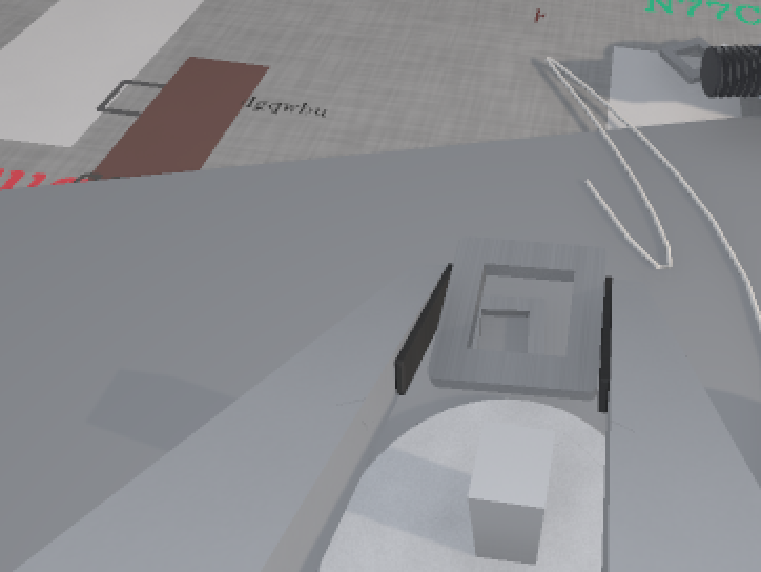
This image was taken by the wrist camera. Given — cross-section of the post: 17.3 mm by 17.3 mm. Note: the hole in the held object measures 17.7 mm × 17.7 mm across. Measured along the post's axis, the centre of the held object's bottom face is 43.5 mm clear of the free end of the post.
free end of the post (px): (513, 462)
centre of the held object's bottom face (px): (524, 318)
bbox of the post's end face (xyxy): [467, 420, 555, 508]
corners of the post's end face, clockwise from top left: (483, 420), (555, 430), (545, 508), (467, 497)
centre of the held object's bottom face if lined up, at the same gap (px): (515, 378)
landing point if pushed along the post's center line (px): (520, 410)
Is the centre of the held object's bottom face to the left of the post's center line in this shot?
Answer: no
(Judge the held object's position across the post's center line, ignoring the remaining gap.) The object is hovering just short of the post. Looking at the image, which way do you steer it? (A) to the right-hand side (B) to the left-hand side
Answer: B
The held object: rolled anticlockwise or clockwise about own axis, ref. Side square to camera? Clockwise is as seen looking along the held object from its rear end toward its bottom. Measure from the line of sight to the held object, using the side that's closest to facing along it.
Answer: clockwise
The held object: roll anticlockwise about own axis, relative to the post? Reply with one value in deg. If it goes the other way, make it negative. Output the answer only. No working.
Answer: 2
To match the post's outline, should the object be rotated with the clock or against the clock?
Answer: with
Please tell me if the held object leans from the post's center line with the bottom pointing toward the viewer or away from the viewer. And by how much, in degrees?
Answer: away, 3°
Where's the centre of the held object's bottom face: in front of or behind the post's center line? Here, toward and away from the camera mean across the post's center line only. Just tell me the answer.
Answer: behind
